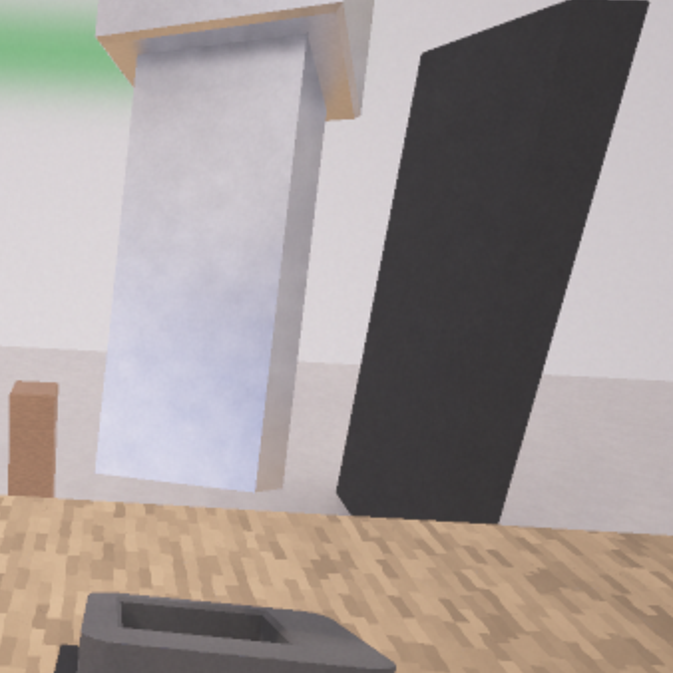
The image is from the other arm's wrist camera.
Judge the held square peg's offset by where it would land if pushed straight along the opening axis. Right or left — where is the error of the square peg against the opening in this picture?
Left

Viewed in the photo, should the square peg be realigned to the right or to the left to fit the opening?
Right

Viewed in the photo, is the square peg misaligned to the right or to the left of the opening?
Left

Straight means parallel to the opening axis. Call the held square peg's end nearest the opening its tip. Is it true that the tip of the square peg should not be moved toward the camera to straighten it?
No

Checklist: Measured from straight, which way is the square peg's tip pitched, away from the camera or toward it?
The tip is pitched 2° away from the camera.
